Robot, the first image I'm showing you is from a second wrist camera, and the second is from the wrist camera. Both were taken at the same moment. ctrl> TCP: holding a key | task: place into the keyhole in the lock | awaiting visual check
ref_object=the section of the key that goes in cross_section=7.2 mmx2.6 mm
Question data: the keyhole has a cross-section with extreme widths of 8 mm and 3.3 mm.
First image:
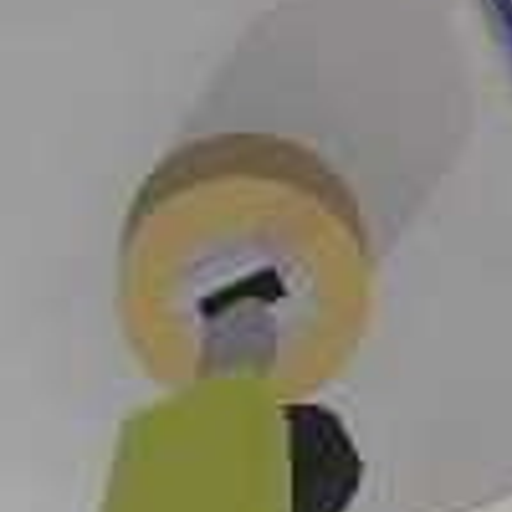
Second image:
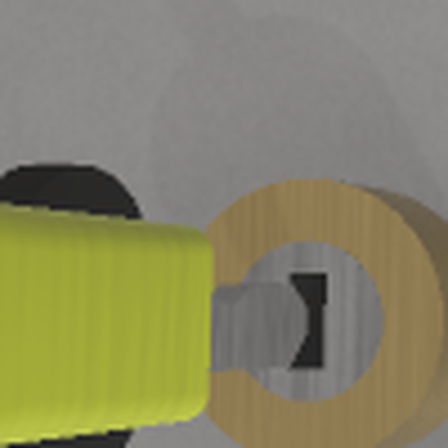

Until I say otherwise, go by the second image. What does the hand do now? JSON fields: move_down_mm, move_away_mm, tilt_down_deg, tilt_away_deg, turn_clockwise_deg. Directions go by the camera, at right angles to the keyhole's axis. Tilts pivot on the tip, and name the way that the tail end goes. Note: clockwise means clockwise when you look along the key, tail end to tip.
{"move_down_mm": 0.0, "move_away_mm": 0.1, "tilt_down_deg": 0, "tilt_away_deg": 0, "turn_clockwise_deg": 0}
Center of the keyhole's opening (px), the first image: [242, 297]
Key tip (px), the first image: [242, 313]
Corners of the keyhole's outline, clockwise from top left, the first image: [195, 301], [272, 264], [288, 294], [211, 330]
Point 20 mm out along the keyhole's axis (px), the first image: [239, 391]
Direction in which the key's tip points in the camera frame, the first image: [0.05, -0.45, 0.89]
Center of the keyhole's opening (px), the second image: [306, 321]
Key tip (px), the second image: [291, 320]
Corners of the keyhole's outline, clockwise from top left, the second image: [289, 272], [327, 273], [324, 370], [286, 369]
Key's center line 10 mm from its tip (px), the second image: [237, 320]
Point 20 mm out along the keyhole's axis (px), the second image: [198, 321]
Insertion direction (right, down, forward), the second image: [0.18, 0.01, 0.98]
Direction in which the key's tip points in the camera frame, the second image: [0.19, 0.01, 0.98]
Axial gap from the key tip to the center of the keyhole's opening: 3.4 mm
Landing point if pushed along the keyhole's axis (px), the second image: [308, 320]
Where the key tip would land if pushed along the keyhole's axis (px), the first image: [243, 298]
